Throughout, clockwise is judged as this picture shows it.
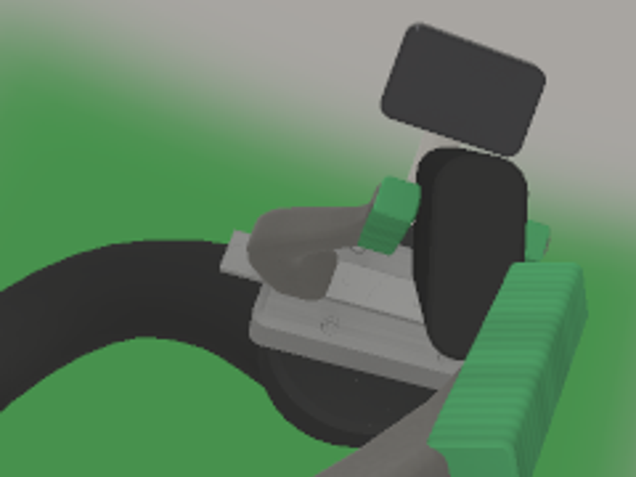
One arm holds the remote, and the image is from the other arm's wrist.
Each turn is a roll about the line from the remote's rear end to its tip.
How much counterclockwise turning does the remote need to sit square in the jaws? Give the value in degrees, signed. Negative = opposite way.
-16
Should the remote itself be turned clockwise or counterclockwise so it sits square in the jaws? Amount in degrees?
Clockwise, 16°
